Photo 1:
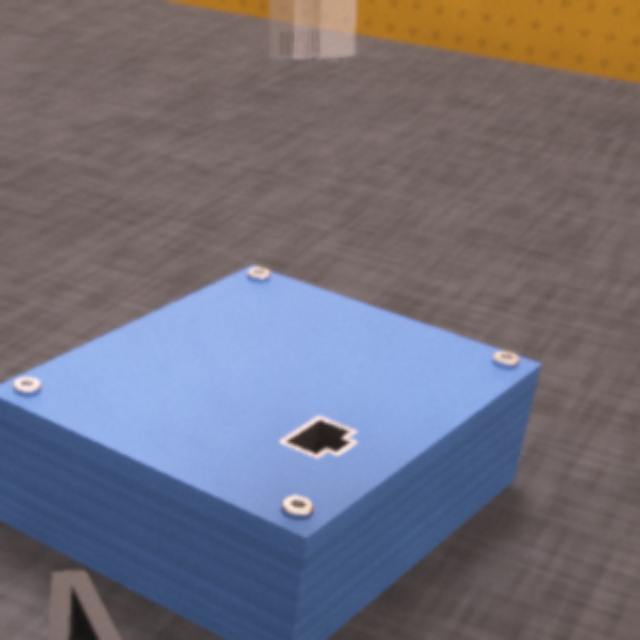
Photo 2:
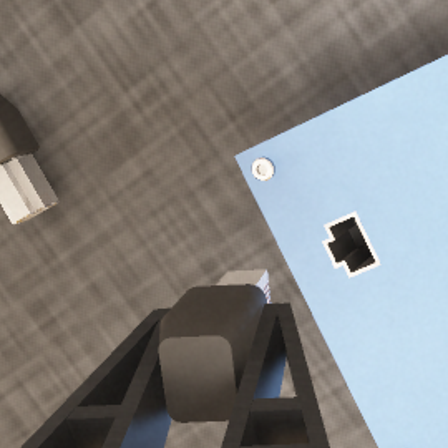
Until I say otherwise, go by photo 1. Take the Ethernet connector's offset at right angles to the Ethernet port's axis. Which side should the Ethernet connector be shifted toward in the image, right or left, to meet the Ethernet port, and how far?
Right, 9.0 mm

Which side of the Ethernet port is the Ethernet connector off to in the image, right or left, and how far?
Left, 9.0 mm

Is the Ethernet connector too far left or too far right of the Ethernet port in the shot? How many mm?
Left, 9.0 mm

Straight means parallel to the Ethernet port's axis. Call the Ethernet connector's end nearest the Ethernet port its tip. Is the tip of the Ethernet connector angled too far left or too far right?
Too far right

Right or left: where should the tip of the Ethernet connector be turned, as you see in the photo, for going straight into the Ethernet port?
left

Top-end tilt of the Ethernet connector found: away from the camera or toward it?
The top end is tilted 10° away from the camera.

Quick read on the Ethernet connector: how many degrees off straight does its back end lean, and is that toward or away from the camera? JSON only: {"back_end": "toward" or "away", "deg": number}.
{"back_end": "away", "deg": 10}

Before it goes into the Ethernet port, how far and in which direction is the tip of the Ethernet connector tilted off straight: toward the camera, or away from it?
10° toward the camera
